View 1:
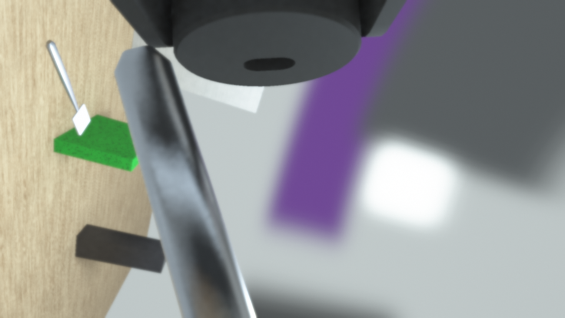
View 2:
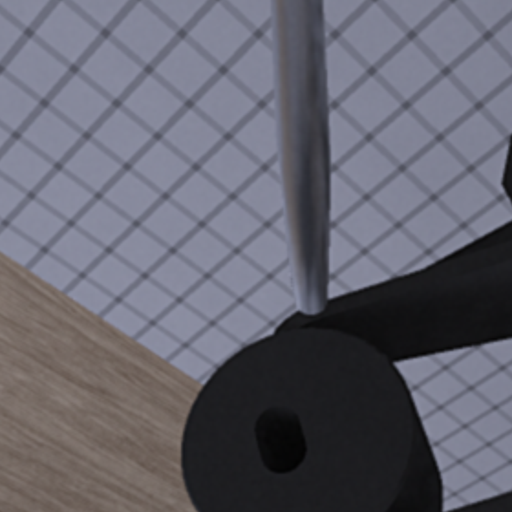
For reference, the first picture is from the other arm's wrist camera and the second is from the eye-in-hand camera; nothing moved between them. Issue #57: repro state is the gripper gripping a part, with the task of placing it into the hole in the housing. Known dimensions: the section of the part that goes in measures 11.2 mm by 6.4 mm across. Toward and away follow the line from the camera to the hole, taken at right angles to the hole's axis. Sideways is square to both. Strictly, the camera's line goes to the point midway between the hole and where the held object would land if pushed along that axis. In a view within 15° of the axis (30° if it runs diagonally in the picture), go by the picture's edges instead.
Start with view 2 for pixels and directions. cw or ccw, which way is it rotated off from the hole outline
cw
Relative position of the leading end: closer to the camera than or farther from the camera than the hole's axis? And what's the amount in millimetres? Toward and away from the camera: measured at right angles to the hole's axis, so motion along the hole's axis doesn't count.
farther, 23.1 mm
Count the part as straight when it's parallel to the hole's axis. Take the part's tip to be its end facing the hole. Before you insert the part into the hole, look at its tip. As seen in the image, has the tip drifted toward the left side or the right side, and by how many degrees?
The left side, 5 degrees
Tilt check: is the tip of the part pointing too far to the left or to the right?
left
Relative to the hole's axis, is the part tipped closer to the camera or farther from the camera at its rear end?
closer
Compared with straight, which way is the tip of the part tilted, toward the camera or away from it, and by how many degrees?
Away from the camera, 19°
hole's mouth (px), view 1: (269, 64)
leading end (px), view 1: (139, 53)
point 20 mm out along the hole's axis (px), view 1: (274, 143)
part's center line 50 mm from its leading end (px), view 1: (214, 299)
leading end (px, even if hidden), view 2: (309, 292)
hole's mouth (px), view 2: (280, 438)
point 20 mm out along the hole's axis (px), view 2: (245, 392)
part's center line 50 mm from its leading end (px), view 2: (304, 180)
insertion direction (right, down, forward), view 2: [0.23, 0.48, 0.85]
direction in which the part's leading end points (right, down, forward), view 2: [-0.01, 0.27, 0.96]
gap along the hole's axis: 1.2 mm
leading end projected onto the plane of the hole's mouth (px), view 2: (310, 295)
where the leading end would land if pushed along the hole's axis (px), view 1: (138, 47)
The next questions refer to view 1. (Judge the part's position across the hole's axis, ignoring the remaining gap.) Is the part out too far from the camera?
No
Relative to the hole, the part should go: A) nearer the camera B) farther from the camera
B
